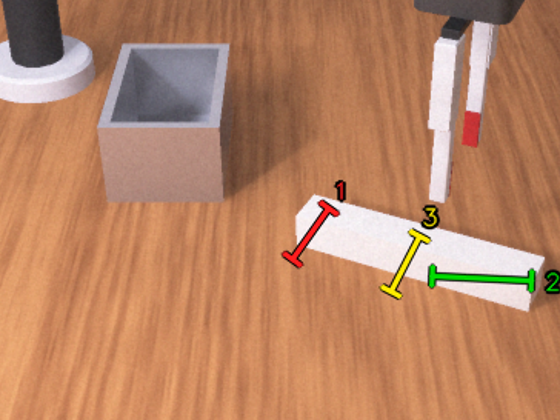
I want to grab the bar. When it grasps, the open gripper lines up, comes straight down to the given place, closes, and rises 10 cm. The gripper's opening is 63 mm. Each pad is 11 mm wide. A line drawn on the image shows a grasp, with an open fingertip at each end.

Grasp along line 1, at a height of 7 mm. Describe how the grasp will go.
It's held firmly, and lifts cleanly.
